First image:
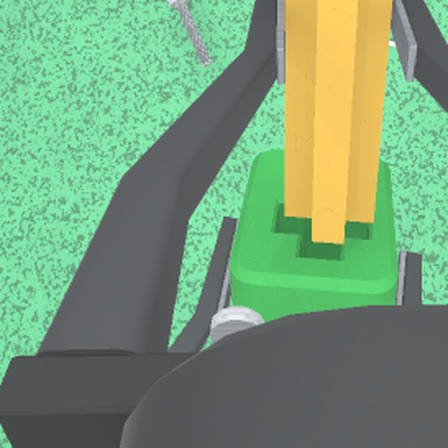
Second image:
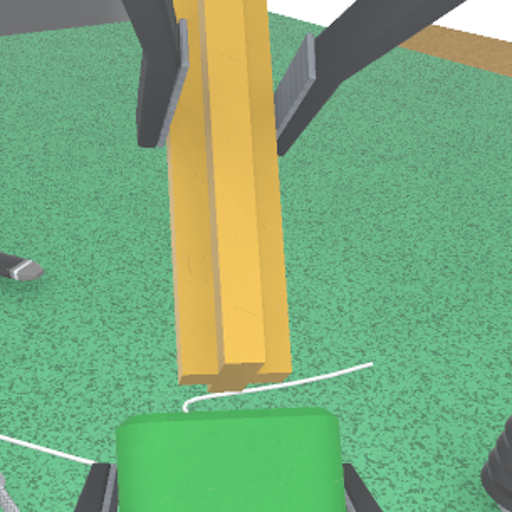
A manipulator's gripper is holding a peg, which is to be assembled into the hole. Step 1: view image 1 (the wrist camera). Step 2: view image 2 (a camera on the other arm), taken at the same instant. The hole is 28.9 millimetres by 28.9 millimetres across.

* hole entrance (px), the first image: (322, 218)
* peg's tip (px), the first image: (329, 207)
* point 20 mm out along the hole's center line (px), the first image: (323, 168)
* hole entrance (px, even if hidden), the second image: (223, 428)
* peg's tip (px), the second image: (234, 378)
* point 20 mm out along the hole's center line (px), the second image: (218, 349)
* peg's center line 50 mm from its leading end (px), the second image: (222, 179)
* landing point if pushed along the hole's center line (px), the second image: (237, 423)
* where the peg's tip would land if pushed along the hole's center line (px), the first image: (328, 234)

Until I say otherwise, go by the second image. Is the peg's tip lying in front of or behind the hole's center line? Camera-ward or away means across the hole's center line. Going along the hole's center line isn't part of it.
in front

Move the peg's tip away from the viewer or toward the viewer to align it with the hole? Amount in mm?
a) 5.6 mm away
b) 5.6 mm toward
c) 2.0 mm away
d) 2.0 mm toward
a

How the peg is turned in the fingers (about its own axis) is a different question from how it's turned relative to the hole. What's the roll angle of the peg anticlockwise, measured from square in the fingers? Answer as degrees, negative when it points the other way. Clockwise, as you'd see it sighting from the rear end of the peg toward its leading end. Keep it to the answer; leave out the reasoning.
-5.9
